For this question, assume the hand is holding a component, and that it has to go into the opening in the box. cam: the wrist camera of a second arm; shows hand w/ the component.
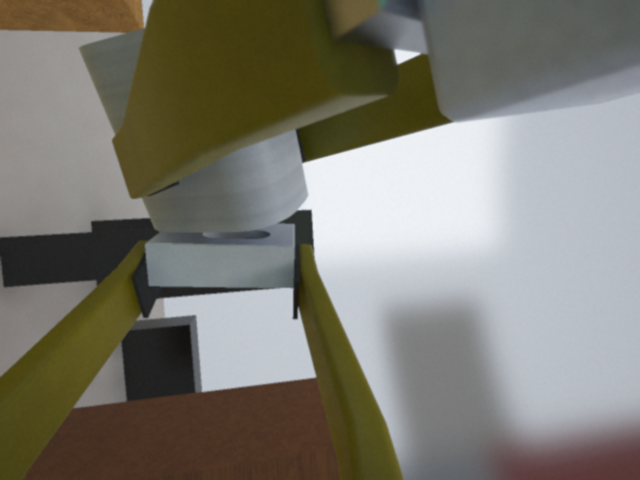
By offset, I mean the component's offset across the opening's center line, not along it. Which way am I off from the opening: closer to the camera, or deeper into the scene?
Deeper into the scene.

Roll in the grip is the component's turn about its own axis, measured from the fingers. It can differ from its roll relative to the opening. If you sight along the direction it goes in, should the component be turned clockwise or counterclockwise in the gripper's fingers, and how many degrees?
Clockwise, 22 degrees

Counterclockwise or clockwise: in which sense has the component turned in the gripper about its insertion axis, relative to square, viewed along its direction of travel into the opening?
Counterclockwise

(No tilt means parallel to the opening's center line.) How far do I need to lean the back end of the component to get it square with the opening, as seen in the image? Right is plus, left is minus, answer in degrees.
15°

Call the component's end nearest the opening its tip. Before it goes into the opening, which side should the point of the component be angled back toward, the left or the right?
It should be angled back toward the left.

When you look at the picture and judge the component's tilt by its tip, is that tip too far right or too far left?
The tip is too far right.

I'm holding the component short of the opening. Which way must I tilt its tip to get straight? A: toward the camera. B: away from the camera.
A

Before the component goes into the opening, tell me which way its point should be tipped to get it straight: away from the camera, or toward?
Toward

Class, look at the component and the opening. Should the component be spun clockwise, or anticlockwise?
anticlockwise

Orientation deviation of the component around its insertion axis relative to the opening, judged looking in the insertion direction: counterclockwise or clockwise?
clockwise
